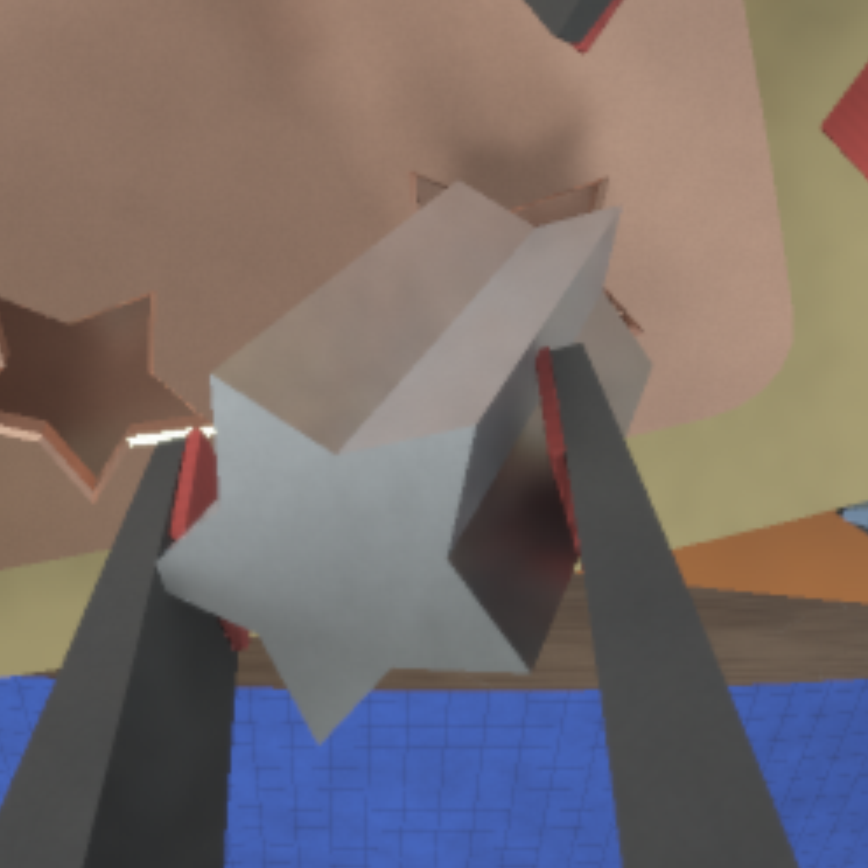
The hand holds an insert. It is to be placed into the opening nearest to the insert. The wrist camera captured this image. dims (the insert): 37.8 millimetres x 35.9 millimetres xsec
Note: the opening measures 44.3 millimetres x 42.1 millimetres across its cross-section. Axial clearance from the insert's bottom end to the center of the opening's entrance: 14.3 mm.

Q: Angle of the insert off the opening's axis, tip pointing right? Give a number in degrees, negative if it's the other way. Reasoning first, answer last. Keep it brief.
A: Tip at (527, 301)
50 mm back along its center line: (428, 435)
If it were straight, that would be at (565, 551)
The difference has a component of 118.4 px left
At about 9.14 px/mm, that's 118.4 / 9.14 = 13.0 mm
Its rear end leans asin(13.0 / 50) = 15° that way, so its tip points right
Answer: 15

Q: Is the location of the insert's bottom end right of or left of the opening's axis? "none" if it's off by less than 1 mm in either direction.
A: right

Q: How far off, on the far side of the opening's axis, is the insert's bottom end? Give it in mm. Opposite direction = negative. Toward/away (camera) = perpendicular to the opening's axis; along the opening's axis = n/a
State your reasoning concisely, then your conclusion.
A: Tip at (527, 301), opening at (499, 289)
Gap along the axis ≈ 14.3 mm
Pushed straight in, it lands at (519, 248)
Its miss has a component of 37.8 px towards the camera
Scale that way ≈ 5.52 px/mm
Offset = 37.8 / 5.52 = 6.8 mm
Answer: -6.8

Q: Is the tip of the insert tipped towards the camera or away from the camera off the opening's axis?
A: away

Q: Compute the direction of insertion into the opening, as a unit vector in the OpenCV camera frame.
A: [0.00, -0.55, 0.84]

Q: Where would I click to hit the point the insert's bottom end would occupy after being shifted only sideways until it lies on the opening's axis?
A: (506, 344)
